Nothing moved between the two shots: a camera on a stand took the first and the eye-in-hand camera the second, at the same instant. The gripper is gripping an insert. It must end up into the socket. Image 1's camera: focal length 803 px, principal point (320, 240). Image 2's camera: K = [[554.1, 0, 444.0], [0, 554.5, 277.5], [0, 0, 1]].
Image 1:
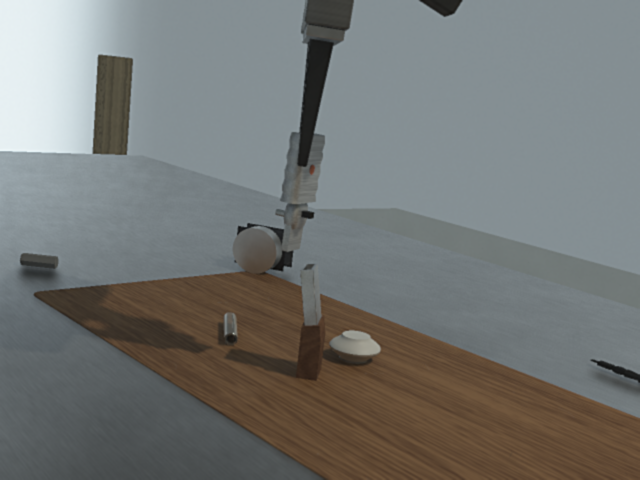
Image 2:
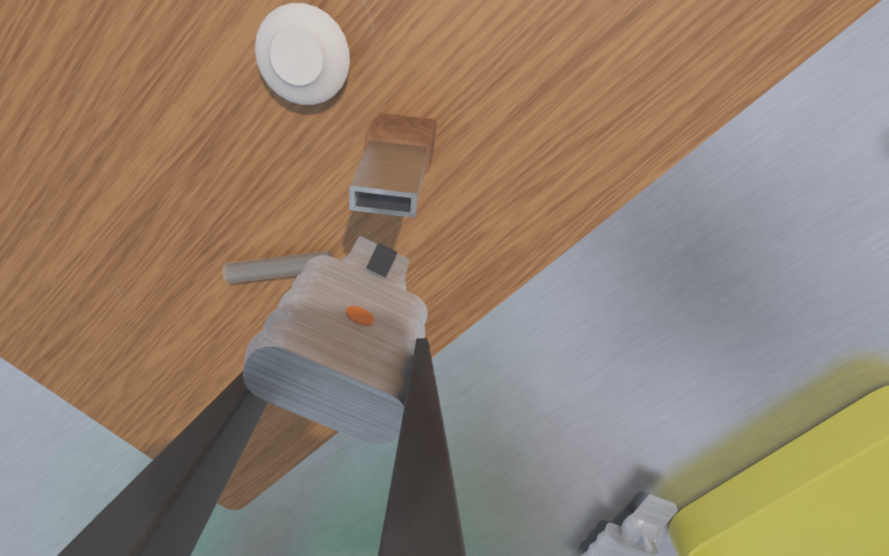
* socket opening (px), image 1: (309, 266)
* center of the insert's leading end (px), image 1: (290, 249)
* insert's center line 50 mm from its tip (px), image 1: (302, 173)
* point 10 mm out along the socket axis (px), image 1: (307, 251)
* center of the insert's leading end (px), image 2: (381, 253)
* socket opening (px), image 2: (382, 201)
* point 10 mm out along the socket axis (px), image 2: (378, 217)
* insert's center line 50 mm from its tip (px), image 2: (351, 331)
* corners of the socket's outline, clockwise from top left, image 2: (354, 191), (411, 197), (410, 212), (354, 206)
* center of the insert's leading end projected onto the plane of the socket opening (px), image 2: (387, 232)
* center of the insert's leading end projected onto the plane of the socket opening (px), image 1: (292, 268)

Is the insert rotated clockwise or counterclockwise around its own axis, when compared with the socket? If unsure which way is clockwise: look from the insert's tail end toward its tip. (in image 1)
clockwise

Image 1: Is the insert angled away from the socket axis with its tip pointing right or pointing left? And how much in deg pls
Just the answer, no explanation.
left, 13 deg

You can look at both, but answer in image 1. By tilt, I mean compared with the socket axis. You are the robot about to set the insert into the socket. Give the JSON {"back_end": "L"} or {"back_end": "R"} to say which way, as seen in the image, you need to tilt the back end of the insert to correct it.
{"back_end": "L"}

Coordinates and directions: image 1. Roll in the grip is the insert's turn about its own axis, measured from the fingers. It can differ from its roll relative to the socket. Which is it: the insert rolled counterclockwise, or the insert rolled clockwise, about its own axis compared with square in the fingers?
clockwise

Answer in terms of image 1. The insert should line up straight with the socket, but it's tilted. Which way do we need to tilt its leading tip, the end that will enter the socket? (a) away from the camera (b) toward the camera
b

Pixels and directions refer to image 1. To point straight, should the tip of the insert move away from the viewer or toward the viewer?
toward

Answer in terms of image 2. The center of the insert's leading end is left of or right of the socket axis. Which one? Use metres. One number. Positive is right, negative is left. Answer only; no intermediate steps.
0.004

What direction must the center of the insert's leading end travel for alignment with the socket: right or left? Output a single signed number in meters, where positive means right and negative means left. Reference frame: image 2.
-0.004
